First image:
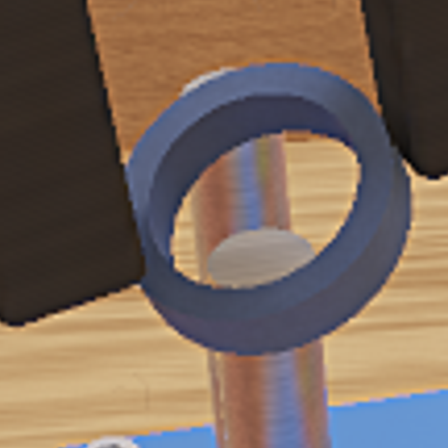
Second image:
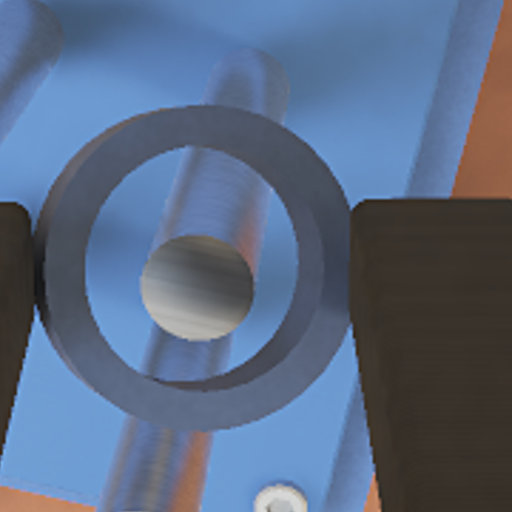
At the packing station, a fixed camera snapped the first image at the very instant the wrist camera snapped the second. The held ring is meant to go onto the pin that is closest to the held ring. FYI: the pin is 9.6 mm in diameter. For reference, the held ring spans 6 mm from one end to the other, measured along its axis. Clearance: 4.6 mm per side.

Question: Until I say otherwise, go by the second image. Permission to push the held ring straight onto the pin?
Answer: Not yet. Swing the held ring's tail end 15.0° to the left and 22.6° further from the camera, pivoting on its leading end. Move the held ring 4.5 mm further from the camera. Then slide it straight on.
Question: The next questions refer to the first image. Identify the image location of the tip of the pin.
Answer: (261, 260)
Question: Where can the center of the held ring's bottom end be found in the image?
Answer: (275, 226)
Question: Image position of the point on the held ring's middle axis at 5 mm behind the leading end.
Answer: (257, 197)
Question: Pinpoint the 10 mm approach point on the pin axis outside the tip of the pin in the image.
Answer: (252, 165)
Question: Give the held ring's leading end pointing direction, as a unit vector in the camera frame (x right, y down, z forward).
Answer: [0.23, 0.60, 0.77]
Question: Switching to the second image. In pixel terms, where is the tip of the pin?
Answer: (197, 287)
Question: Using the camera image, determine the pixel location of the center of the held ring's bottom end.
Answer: (185, 263)
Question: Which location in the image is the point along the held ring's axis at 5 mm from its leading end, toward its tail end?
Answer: (201, 267)
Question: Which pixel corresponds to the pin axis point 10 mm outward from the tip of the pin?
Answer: (185, 335)
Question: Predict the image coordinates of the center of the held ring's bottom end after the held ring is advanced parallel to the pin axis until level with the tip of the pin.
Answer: (193, 235)
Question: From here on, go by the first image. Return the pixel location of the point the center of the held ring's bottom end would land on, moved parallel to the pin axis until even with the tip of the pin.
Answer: (281, 288)
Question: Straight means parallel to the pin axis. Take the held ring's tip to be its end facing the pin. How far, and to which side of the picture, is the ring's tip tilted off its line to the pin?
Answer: 14.6° to the right
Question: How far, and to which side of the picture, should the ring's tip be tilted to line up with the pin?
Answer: 14.6° to the left
